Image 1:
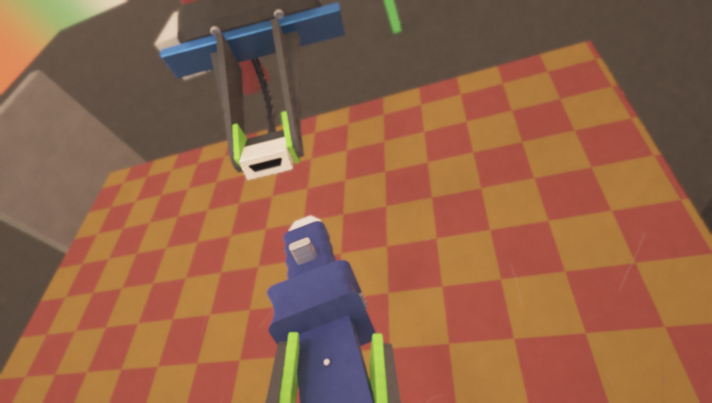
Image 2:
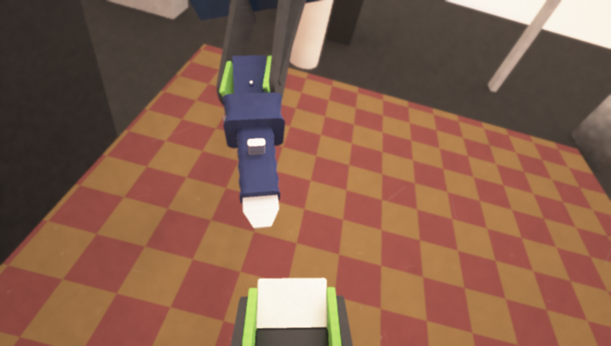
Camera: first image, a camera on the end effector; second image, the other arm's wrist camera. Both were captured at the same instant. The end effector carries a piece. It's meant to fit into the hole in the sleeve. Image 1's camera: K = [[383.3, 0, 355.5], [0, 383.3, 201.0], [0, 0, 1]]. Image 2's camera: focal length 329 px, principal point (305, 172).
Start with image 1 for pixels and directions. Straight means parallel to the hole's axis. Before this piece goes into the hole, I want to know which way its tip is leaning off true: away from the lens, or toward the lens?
Away from the lens
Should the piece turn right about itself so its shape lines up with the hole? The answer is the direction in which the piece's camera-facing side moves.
yes
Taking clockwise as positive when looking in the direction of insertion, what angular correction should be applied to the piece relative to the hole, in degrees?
4°
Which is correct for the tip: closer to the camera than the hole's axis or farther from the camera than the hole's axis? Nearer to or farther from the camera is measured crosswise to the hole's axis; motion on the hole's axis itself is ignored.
farther
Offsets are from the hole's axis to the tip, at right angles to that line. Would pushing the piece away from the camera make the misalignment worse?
Yes
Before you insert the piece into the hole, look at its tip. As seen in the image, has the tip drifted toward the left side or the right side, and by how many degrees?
The left side, 6 degrees
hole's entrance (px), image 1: (266, 165)
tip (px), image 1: (303, 220)
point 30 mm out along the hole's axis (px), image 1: (258, 203)
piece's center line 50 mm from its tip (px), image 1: (321, 313)
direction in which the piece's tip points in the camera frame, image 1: [-0.22, -0.51, 0.83]
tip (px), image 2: (262, 227)
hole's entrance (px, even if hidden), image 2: (292, 281)
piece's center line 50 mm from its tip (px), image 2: (254, 121)
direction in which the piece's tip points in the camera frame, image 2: [0.13, 0.89, -0.44]
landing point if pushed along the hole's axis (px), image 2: (259, 288)
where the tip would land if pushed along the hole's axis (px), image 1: (303, 190)
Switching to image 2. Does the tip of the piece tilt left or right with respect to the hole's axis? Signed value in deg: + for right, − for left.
7
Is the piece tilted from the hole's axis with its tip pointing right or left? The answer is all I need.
right
